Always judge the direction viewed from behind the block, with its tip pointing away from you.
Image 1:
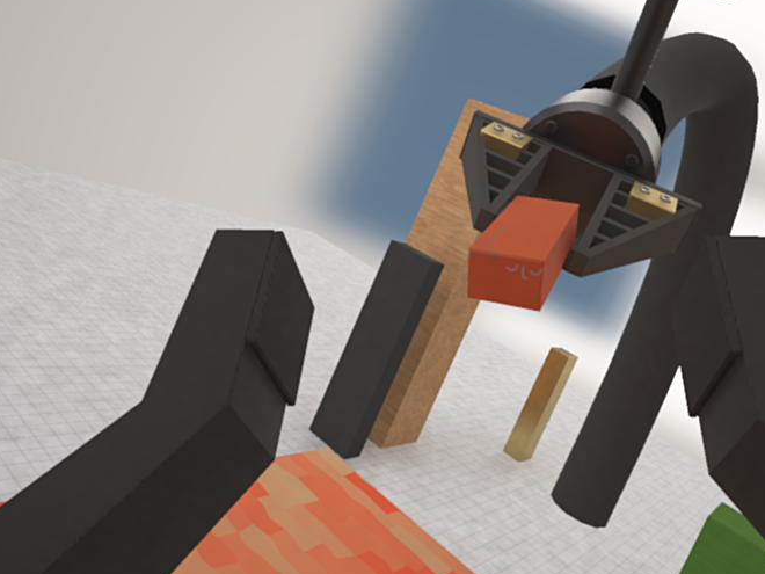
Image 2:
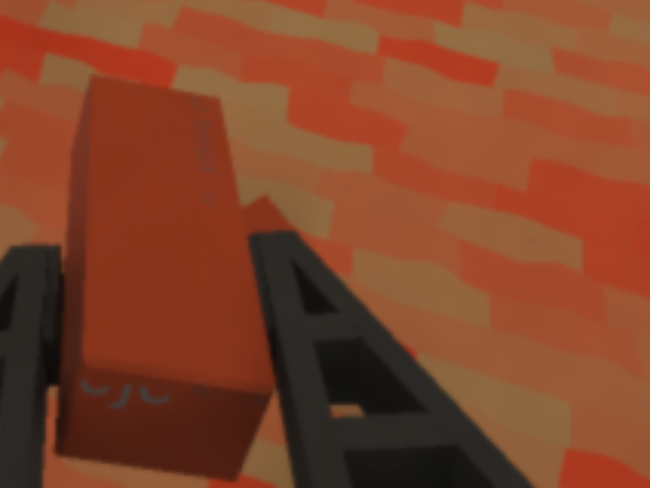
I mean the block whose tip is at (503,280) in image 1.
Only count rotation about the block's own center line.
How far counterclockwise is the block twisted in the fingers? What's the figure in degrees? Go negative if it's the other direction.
-16
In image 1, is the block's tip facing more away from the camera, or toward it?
Toward
